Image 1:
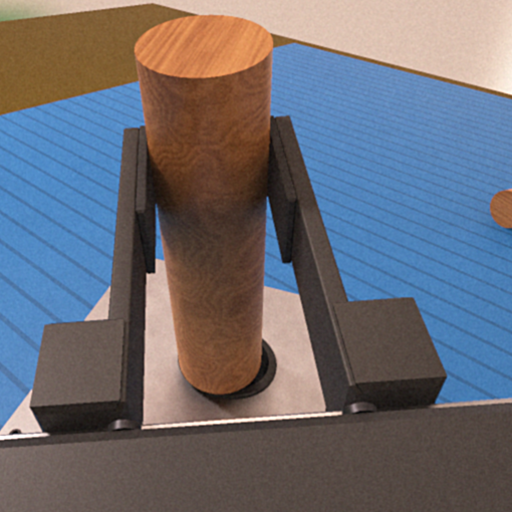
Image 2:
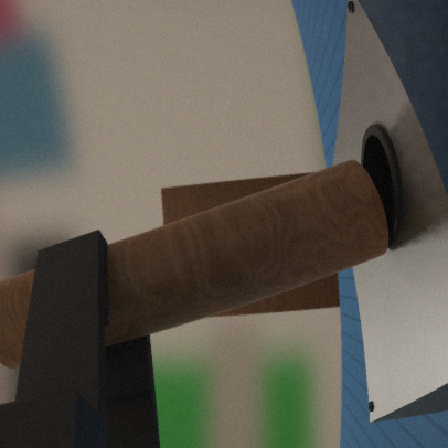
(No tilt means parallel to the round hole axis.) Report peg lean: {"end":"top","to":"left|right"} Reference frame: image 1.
{"end":"top","to":"left"}

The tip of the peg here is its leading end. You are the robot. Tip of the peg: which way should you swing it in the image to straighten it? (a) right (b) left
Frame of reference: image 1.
b

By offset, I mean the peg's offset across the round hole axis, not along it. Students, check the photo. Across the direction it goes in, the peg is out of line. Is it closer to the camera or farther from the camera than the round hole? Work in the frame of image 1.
Closer

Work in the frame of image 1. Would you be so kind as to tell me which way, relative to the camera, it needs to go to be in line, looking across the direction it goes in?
Away from the camera

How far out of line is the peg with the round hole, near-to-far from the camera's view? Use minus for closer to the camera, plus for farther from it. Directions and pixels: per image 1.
-5.4 mm

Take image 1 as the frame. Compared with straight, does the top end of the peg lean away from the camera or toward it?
toward

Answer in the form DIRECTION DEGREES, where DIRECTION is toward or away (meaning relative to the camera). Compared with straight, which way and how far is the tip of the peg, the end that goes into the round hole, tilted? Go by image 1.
away 13

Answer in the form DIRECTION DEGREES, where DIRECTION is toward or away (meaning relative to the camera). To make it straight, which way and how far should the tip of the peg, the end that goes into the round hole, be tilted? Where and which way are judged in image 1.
toward 13

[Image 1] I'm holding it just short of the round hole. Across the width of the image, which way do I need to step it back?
To the right.

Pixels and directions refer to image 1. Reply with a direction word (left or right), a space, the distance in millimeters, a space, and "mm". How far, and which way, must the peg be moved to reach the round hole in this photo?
right 2.9 mm

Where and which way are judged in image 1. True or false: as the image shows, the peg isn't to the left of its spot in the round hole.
False
